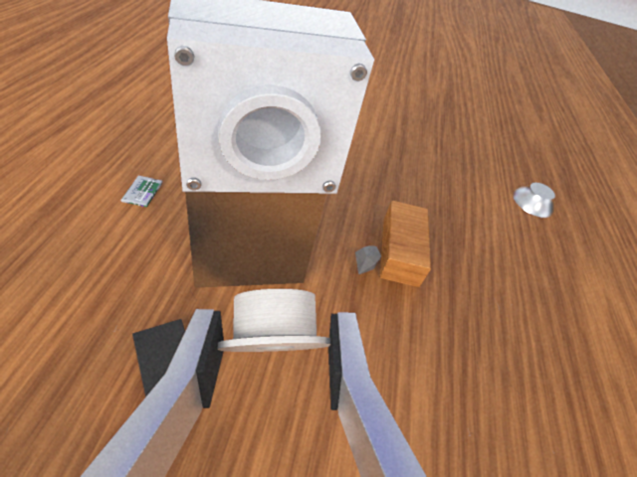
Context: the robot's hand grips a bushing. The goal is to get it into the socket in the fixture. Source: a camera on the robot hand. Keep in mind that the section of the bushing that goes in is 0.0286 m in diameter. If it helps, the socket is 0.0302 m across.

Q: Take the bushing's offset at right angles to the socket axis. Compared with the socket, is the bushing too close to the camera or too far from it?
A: Too far

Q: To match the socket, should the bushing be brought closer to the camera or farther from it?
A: Closer

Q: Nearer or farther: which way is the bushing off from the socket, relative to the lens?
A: Farther

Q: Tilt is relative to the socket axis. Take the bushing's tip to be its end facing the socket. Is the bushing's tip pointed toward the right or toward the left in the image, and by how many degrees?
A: Toward the right, 7°

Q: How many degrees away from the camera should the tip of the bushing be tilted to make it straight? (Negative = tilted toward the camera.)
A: 21°

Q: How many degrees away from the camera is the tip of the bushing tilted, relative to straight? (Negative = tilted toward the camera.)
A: -21°

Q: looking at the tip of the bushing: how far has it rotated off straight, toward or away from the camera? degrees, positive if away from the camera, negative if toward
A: -21°

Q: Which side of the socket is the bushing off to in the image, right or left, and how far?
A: Left, 6.8 mm
